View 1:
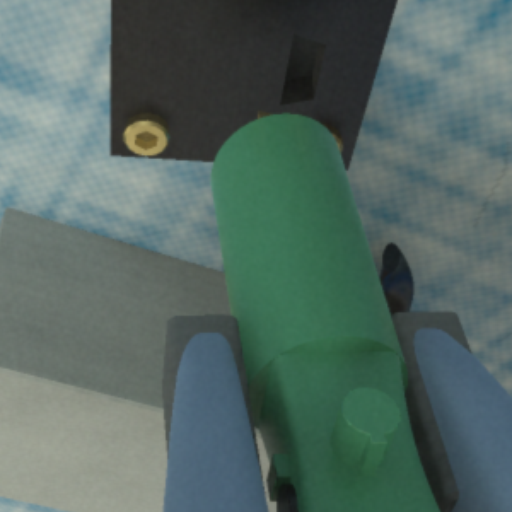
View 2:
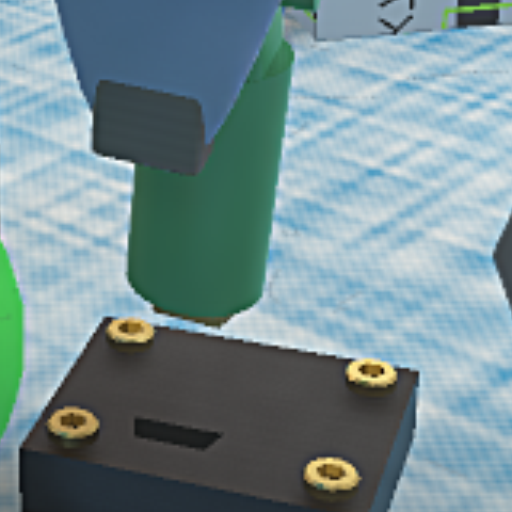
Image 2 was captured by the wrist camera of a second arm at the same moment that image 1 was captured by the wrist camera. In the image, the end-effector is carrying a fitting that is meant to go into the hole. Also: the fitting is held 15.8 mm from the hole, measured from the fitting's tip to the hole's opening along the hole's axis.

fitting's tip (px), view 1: [269, 146]
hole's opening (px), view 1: [303, 72]
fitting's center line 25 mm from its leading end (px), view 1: [301, 288]
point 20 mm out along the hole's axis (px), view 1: [310, 175]
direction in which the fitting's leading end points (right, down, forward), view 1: [-0.05, -0.75, 0.66]
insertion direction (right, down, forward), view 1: [0.06, -0.81, 0.59]
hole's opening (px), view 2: [174, 434]
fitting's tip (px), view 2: [190, 311]
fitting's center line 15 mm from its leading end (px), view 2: [200, 216]
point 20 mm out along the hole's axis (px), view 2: [176, 301]
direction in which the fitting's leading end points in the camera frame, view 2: [0.02, 0.85, 0.53]
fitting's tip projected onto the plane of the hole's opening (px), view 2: [188, 415]
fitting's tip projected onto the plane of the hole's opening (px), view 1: [266, 67]

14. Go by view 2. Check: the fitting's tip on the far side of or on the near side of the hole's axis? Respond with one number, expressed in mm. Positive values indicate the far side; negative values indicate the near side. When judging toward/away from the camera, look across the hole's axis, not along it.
+4.8

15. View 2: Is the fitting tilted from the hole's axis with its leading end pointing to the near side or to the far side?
far side

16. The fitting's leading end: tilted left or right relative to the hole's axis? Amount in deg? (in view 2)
left, 4°

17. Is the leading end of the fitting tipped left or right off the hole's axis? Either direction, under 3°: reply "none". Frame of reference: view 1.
left

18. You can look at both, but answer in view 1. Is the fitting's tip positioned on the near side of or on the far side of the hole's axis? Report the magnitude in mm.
near side, 1.4 mm
